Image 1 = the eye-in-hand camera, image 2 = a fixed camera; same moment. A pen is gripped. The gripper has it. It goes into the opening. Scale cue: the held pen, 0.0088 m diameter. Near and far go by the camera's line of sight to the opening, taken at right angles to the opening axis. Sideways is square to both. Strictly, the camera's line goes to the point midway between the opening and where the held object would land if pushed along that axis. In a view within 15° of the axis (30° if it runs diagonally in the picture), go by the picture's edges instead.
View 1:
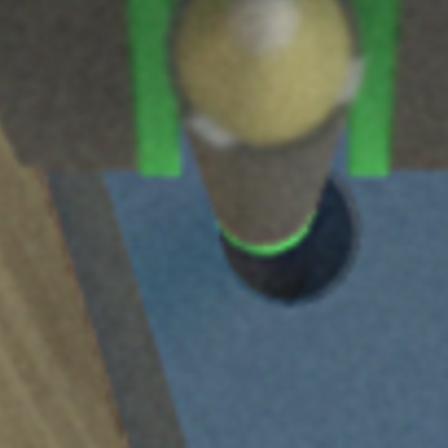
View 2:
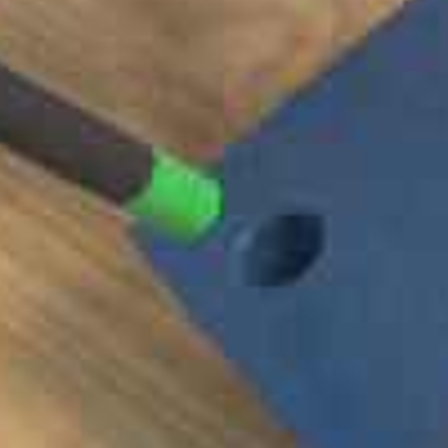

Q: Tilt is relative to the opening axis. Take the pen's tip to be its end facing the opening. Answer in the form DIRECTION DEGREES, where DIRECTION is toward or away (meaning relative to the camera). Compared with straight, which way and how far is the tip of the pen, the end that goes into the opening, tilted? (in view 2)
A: away 3
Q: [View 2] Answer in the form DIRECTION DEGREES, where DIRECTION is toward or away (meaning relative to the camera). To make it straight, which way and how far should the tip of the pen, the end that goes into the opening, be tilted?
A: toward 3
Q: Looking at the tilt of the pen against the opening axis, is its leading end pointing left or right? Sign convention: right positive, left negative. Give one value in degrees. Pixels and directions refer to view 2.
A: 13
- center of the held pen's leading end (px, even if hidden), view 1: x=263, y=199
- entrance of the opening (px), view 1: x=287, y=228
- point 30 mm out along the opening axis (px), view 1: x=364, y=166
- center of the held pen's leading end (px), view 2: x=197, y=211
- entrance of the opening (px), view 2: x=279, y=247
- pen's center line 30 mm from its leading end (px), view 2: x=34, y=123
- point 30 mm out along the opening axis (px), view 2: x=159, y=120
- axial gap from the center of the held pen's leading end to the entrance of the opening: 13 mm
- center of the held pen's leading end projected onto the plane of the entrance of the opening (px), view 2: x=247, y=263
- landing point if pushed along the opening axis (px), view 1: x=235, y=224
